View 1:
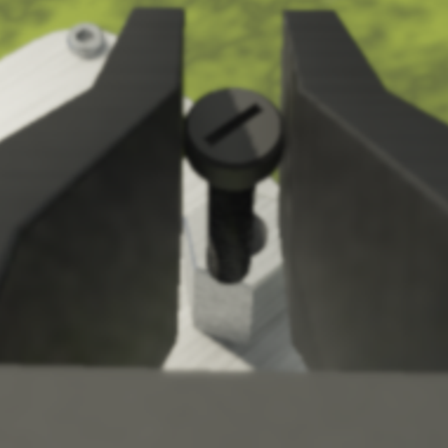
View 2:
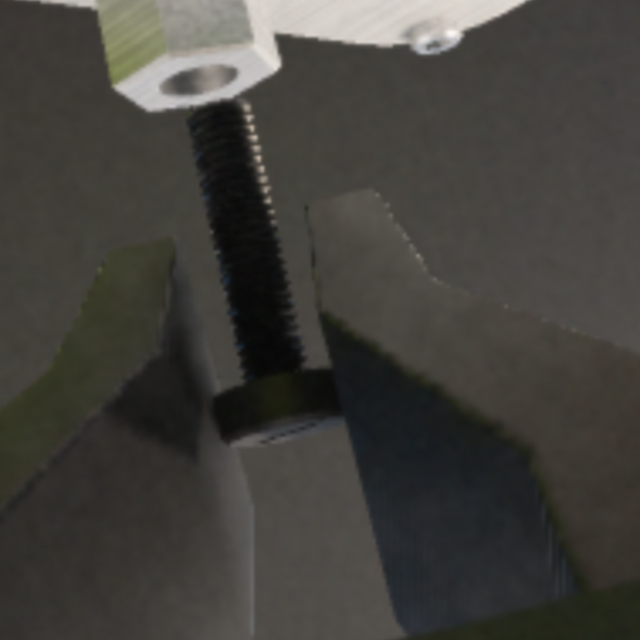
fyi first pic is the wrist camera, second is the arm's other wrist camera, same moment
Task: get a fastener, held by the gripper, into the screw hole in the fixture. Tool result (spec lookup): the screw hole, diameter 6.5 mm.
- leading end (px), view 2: (217, 109)
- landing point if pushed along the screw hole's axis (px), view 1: (227, 289)
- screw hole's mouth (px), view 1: (240, 233)
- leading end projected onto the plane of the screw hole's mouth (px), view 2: (203, 47)
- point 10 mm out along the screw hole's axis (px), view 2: (224, 200)
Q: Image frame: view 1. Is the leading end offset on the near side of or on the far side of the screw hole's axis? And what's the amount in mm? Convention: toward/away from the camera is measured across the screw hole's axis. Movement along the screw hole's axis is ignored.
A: near side, 7.0 mm
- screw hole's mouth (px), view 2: (198, 81)
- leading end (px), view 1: (228, 265)
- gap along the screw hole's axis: 5.0 mm
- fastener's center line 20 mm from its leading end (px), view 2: (275, 372)
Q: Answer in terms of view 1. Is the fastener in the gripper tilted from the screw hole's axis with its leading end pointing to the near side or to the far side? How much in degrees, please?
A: 0°
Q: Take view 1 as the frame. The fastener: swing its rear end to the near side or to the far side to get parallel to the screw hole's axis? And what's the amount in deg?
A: 0°
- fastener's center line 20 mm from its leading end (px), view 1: (232, 152)
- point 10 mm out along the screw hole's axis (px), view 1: (242, 182)
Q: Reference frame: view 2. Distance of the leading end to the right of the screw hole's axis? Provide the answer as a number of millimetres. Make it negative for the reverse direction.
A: +0.9
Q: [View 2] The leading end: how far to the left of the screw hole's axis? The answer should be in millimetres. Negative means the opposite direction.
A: -0.9
